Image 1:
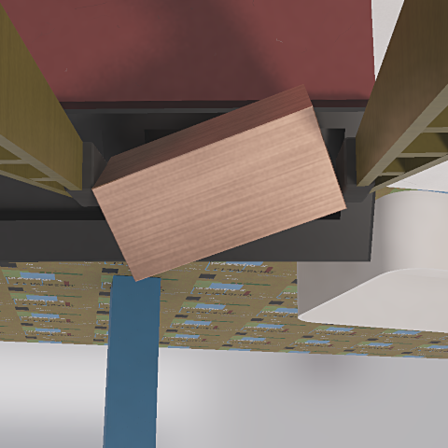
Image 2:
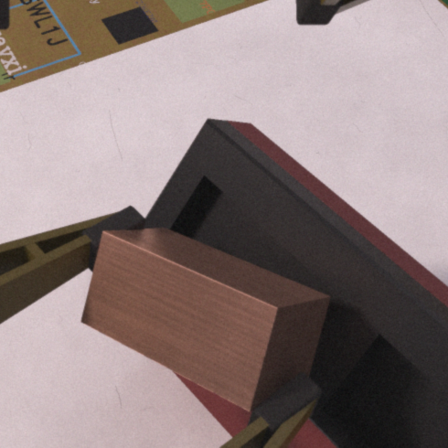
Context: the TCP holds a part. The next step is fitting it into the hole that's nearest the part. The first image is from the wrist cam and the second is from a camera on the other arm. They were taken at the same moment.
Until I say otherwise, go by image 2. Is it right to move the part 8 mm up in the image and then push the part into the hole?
Not yet. Twist the part 20° clockwise, as seen from its tail end. Then make that move, and guide it straight in.
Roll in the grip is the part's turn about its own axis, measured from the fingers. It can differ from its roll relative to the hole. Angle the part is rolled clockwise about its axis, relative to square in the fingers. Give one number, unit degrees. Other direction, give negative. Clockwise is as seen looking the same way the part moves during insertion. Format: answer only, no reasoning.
-20
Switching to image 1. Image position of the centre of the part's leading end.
(222, 165)
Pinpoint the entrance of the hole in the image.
(244, 175)
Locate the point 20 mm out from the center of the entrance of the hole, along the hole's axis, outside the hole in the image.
(244, 199)
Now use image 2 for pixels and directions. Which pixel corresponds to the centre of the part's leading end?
(231, 304)
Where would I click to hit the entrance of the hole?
(245, 271)
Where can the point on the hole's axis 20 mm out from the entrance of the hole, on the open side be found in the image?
(204, 277)
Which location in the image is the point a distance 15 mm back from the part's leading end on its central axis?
(198, 310)
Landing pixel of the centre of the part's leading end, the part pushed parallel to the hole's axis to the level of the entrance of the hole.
(249, 300)
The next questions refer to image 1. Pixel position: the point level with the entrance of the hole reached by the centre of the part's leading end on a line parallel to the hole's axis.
(223, 155)
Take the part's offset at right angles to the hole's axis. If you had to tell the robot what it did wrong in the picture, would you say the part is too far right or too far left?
I'd say it's too far left.
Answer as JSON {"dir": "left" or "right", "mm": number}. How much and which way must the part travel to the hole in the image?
{"dir": "right", "mm": 6}
